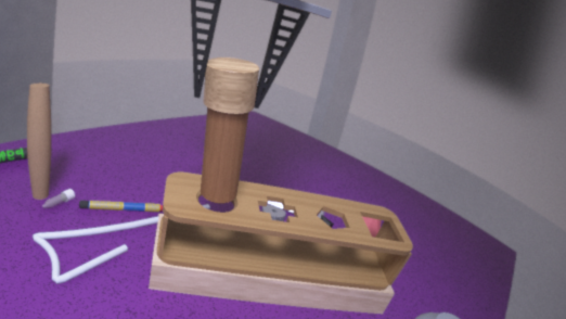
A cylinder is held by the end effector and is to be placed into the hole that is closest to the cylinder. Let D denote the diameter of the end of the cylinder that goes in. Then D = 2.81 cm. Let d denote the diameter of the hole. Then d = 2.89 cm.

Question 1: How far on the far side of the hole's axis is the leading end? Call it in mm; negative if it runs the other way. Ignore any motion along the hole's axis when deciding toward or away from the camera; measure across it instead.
+0.1

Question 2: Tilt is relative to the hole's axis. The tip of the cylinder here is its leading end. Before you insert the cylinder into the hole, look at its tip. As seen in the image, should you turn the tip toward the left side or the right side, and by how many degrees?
The left side, 5 degrees

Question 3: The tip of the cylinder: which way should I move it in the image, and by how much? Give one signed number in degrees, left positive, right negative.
5°
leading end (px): (218, 193)
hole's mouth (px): (217, 199)
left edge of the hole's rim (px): (199, 194)
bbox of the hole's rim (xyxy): [198, 188, 235, 210]
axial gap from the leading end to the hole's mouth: 5.3 mm
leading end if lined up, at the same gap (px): (218, 193)
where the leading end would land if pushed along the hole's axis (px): (217, 199)
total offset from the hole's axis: 0.1 mm
